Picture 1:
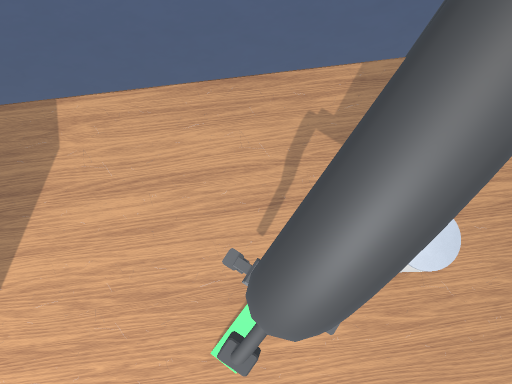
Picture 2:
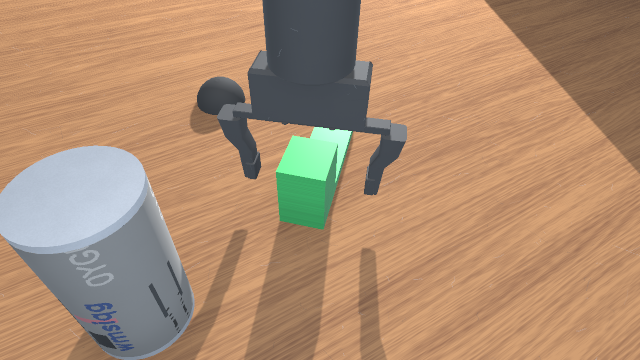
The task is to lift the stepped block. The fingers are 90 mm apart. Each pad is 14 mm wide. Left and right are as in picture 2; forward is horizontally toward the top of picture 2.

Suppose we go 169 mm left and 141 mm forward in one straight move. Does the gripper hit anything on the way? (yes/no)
yes
